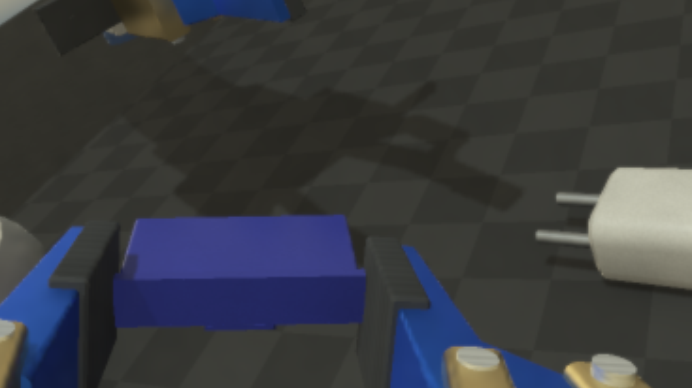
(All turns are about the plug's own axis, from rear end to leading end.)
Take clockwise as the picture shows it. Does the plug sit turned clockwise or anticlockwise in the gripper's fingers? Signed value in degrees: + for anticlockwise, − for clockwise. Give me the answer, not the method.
4
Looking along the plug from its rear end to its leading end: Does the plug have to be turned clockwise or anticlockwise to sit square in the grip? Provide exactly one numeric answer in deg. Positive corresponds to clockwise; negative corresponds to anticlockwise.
4
